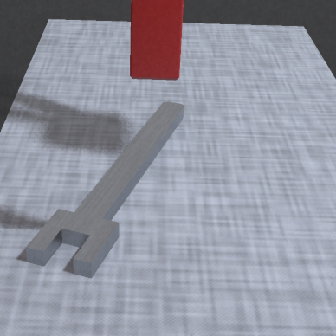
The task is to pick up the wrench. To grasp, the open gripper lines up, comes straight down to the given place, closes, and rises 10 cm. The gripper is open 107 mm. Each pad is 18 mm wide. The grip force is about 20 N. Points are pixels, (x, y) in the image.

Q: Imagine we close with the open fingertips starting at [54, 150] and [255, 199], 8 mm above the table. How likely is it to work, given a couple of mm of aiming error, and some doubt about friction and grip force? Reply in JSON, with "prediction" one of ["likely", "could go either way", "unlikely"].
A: {"prediction": "could go either way"}
